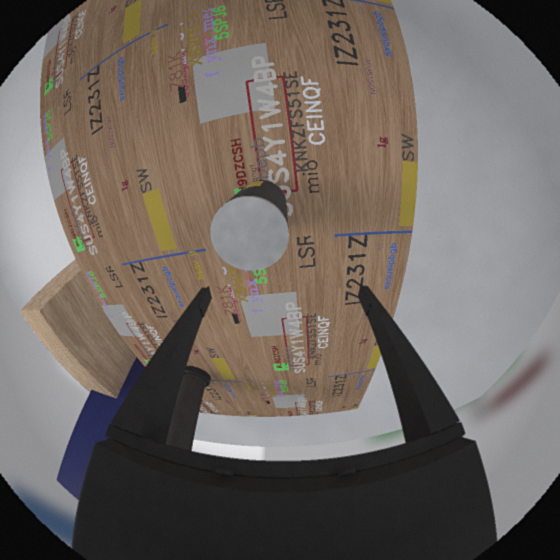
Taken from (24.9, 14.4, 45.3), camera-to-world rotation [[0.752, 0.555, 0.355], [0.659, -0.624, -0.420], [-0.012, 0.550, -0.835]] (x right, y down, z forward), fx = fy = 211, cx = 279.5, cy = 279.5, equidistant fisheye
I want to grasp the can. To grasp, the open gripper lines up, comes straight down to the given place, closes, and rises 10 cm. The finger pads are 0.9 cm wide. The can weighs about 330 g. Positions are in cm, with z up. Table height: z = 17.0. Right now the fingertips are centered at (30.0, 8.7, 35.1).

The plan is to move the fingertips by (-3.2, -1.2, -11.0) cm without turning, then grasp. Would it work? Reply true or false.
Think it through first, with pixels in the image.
Open fingertips: (211, 221) and (297, 217)
Their height above the table: 7.1 cm
Way in: clear.
The fingers overlap it by 5.1 cm from their tips.
Width at the pads: 6.5 cm
Once gripped, the pads press on it head-on.
Weight: about 330 g
Center of mass: (256, 215), 0.1 cm horizontally from the middle of where it's gripped
The pads can hold that.
Answer: true

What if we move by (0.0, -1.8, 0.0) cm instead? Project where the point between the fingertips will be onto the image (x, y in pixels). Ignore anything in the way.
(265, 308)

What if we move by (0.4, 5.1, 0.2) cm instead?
(353, 239)

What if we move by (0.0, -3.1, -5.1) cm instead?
(260, 278)

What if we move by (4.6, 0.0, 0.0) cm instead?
(332, 326)
